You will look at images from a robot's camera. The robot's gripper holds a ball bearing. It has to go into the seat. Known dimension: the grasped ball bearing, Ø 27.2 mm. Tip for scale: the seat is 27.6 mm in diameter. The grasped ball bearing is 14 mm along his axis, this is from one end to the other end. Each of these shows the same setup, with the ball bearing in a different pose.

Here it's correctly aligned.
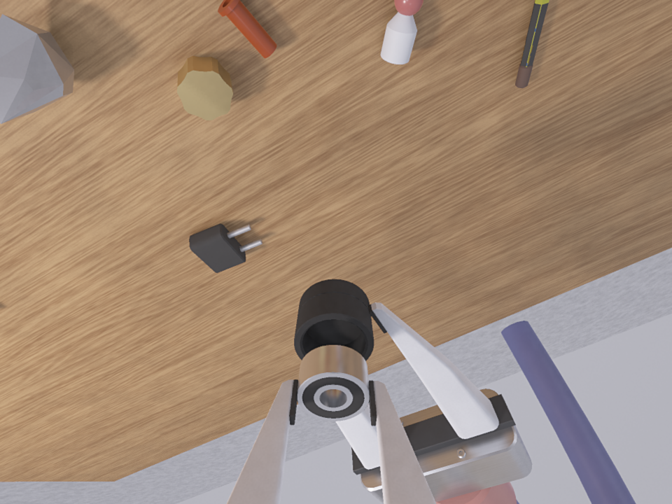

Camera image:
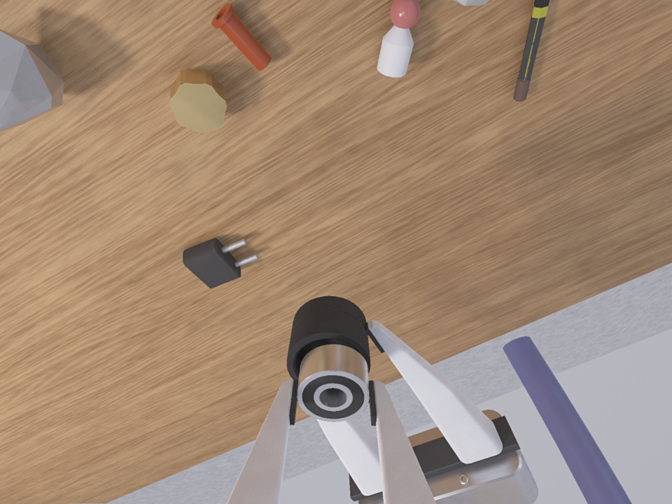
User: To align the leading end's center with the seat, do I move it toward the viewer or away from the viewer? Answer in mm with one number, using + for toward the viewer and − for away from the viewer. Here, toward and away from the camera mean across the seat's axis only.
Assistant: -1.5

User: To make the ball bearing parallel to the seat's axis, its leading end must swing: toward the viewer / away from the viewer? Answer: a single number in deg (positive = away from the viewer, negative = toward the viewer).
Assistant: 0

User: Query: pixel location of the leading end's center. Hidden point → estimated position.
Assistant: (333, 370)

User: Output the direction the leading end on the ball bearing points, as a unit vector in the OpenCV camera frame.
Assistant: [0.02, -0.47, 0.88]

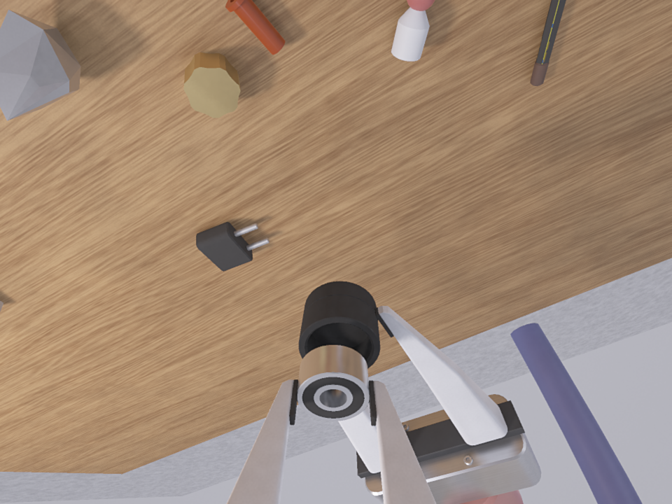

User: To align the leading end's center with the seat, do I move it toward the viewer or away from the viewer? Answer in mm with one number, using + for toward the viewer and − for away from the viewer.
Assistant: 1.0

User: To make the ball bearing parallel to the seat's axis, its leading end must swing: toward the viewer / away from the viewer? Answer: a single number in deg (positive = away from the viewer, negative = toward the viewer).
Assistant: 0

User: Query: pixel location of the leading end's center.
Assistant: (333, 370)

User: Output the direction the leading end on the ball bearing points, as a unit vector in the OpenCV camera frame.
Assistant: [0.00, -0.50, 0.86]

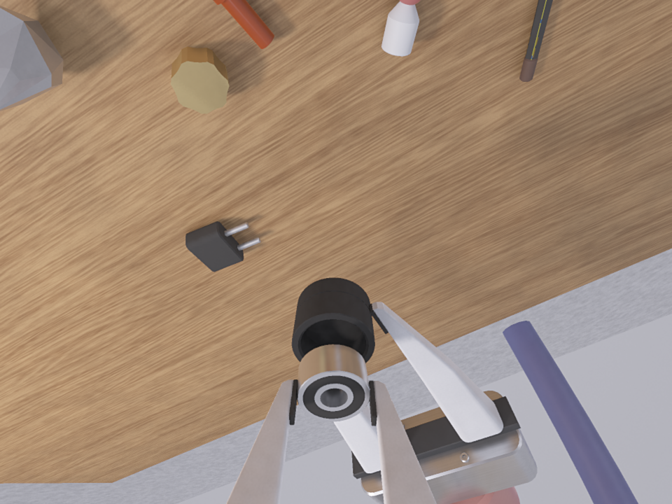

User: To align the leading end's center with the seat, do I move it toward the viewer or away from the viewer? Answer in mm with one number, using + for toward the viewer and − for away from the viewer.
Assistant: 4.3

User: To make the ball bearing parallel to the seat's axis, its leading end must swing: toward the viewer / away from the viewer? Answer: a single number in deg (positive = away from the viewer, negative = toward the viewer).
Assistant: -2

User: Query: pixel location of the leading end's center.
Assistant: (332, 370)

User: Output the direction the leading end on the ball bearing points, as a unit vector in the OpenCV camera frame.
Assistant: [-0.05, -0.48, 0.88]

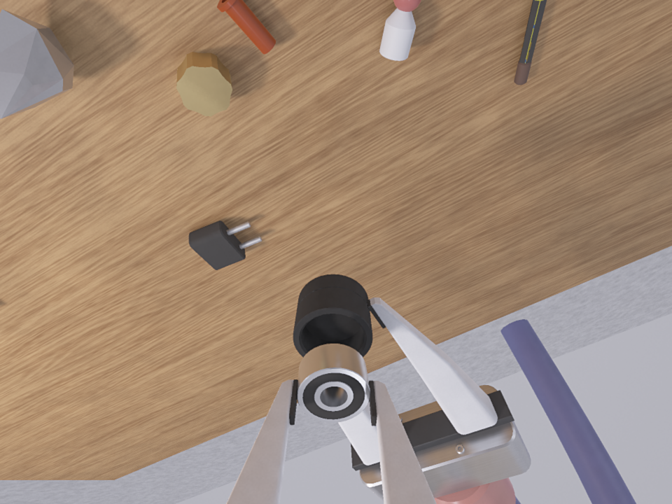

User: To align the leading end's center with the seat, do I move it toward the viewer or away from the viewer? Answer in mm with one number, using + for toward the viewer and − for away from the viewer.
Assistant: 2.3

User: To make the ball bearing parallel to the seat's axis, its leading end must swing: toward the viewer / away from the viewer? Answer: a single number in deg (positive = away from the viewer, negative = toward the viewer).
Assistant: -6

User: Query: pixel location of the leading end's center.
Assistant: (332, 370)

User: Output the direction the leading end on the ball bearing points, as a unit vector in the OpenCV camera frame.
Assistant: [-0.05, -0.41, 0.91]

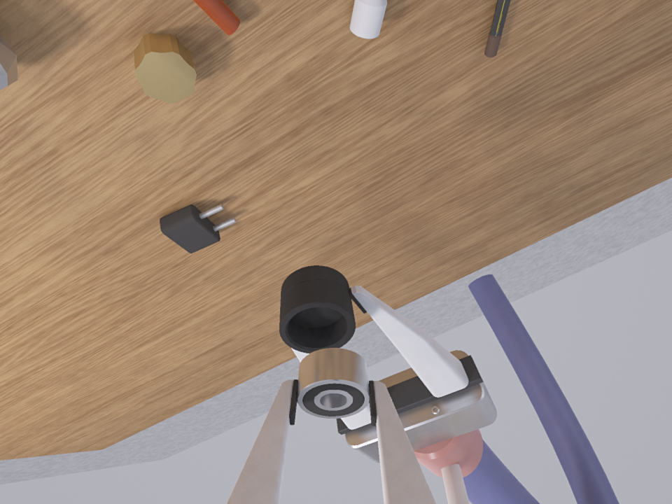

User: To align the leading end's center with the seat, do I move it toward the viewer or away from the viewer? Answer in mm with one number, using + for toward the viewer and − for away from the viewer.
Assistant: -3.3

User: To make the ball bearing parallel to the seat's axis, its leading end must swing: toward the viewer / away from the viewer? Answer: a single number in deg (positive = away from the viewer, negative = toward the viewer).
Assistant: 2

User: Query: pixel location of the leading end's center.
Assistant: (332, 368)

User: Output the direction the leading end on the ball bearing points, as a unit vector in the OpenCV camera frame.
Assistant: [-0.02, -0.62, 0.78]

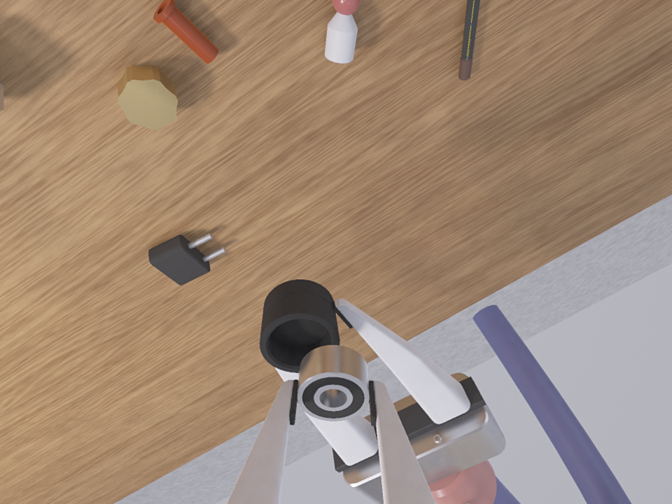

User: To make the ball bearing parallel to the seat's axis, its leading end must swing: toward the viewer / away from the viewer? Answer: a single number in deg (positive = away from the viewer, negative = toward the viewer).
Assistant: 0

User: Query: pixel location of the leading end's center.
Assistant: (333, 370)

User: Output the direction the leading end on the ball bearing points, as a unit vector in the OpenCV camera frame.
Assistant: [0.00, -0.50, 0.86]

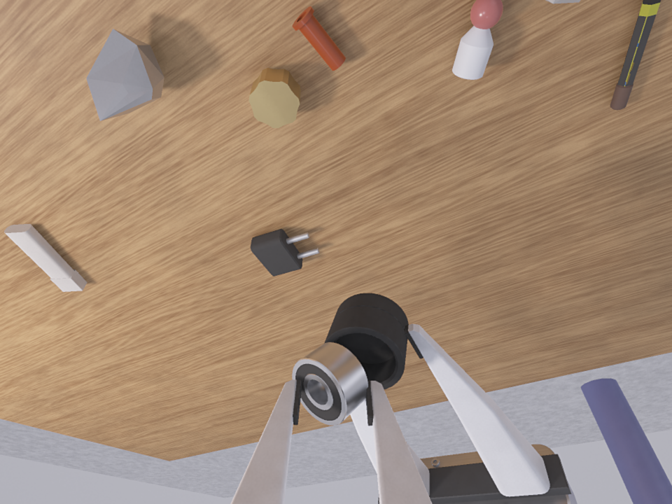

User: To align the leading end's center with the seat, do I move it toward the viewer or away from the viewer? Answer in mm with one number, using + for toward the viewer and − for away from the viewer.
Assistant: 1.7

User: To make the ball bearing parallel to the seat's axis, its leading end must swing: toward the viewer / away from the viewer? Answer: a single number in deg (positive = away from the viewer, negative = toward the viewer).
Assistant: -1

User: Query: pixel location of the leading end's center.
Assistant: (340, 373)

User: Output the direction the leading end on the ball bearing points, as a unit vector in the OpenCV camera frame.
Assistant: [0.63, -0.26, 0.73]
